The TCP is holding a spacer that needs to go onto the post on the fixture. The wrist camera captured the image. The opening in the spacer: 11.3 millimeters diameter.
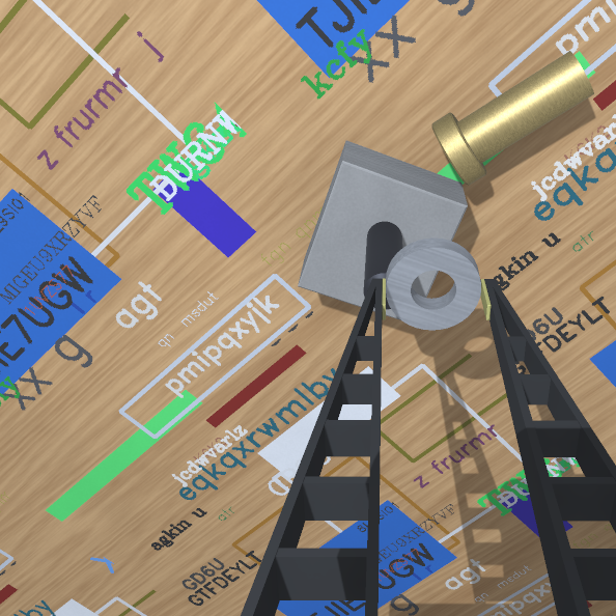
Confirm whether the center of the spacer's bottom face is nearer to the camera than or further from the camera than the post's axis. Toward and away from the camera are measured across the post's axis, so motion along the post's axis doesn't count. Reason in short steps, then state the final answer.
Leading end at (432, 279), post at (384, 293)
Gap along the axis ≈ 3.6 mm
Pushed straight on, it lands at (431, 273)
Its miss has a component of 17.8 px nearer to the camera
Scale that way ≈ 3.45 px/mm
Offset = 17.8 / 3.45 = 5.2 mm
So: Nearer
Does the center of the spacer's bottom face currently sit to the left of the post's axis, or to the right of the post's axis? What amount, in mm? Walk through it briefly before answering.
Leading end at (432, 279), post at (384, 293)
Gap along the axis ≈ 3.6 mm
Pushed straight on, it lands at (431, 273)
Its miss has a component of 48.6 px to the right
Scale that way ≈ 3.85 px/mm
Offset = 48.6 / 3.85 = 12.6 mm
So: Right, 12.6 mm
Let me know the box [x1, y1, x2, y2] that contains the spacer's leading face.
[385, 237, 479, 318]
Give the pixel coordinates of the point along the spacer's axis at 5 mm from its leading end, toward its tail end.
(433, 289)
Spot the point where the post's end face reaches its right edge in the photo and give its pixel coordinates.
(400, 292)
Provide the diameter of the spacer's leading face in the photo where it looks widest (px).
93 px
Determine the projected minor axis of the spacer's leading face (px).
80 px
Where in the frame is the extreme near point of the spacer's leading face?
(431, 237)
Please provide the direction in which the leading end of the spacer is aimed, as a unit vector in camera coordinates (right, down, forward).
[-0.01, -0.53, 0.85]
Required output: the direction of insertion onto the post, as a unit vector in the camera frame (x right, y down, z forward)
[-0.01, -0.47, 0.88]
